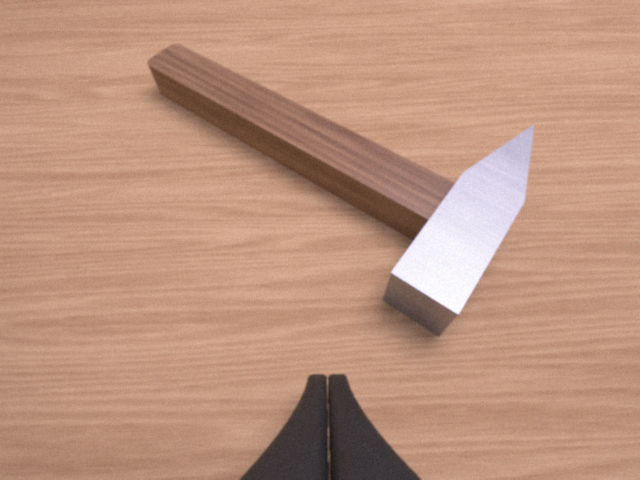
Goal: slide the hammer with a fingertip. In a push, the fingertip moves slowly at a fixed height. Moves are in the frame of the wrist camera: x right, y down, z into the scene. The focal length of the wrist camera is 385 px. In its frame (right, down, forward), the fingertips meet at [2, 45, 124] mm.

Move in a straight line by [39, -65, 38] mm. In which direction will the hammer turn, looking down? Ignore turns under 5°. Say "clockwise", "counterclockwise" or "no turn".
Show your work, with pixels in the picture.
The push goes from [327, 379] to [417, 192].
In the picture, it goes mostly up.
The center of mass is at [442, 219].
The push's line passes left of the center of mass.
Pushing up, left of the center of mass, turns it clockwise.
Answer: clockwise
